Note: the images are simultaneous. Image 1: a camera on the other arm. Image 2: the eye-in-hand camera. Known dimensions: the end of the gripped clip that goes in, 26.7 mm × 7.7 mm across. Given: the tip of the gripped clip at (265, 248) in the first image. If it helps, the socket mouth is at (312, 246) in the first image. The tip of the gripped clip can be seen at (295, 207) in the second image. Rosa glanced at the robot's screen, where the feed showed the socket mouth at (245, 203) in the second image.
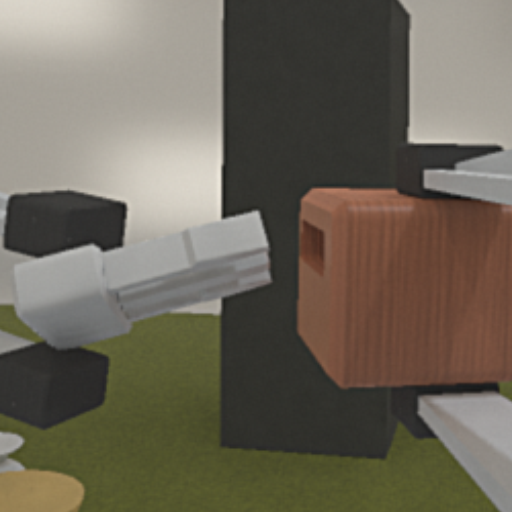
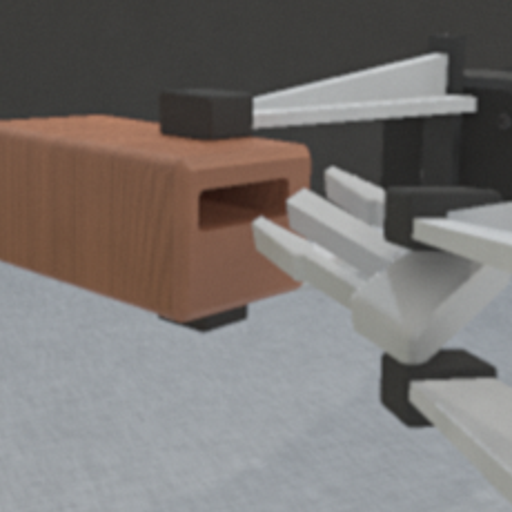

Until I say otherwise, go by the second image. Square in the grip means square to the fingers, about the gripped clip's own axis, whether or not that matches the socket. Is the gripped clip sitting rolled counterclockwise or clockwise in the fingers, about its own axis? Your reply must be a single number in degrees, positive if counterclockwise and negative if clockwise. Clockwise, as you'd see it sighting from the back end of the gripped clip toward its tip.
32

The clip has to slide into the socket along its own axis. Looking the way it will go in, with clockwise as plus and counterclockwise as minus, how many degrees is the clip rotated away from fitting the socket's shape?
-27°

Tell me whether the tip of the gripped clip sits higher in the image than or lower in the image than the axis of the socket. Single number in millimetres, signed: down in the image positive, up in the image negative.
-1.3

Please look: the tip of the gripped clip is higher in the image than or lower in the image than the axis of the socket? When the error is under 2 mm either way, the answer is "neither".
neither

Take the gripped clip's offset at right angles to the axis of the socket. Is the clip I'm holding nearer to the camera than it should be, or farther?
It's farther than it should be.
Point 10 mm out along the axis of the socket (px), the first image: (264, 246)
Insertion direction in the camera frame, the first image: [0.98, 0.02, 0.21]
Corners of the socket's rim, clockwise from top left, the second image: (198, 190), (289, 176), (288, 215), (197, 233)
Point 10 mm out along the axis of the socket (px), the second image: (279, 210)
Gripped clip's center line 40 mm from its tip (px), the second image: (441, 294)
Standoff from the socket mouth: 10.4 mm
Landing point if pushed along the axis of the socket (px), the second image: (260, 200)
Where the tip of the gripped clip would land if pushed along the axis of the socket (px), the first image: (315, 248)

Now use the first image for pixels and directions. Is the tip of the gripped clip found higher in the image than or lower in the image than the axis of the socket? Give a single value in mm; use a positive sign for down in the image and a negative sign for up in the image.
0.4

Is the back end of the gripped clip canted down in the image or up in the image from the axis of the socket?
Down
